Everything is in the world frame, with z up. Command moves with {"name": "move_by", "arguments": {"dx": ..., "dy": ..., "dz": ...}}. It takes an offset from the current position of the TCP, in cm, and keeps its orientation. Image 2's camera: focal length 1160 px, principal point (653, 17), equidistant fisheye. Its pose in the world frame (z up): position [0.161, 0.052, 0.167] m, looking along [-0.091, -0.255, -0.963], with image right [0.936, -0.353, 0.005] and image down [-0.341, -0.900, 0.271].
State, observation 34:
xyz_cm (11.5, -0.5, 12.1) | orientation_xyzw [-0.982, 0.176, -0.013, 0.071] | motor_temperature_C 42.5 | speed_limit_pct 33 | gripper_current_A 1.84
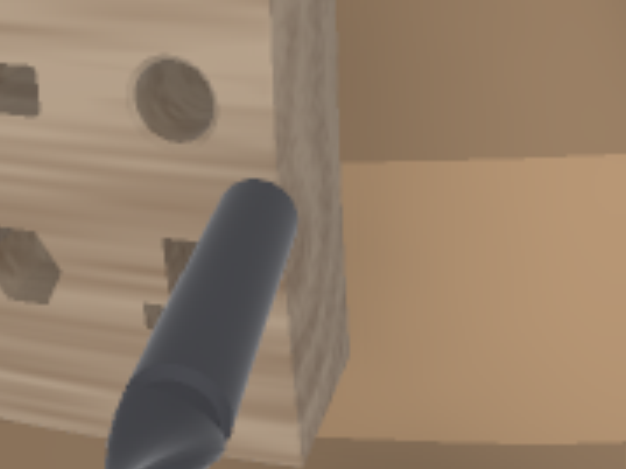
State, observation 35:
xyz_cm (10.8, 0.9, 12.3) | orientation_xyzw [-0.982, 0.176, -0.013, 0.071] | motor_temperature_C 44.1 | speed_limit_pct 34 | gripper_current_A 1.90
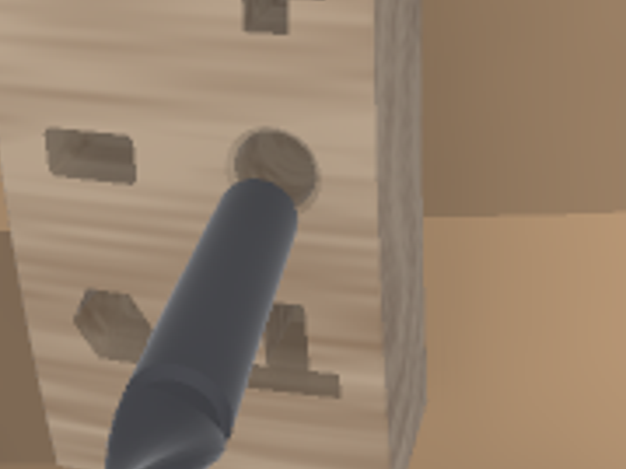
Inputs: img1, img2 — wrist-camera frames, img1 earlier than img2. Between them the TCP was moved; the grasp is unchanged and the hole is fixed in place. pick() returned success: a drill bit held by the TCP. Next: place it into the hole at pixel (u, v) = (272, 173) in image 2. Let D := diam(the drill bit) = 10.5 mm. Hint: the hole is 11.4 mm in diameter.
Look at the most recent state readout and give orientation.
[-0.982, 0.176, -0.013, 0.071]
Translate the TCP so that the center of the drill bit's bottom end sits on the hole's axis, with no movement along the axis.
{"name": "move_by", "arguments": {"dx": 0.1, "dy": 0.3, "dz": 0.0}}
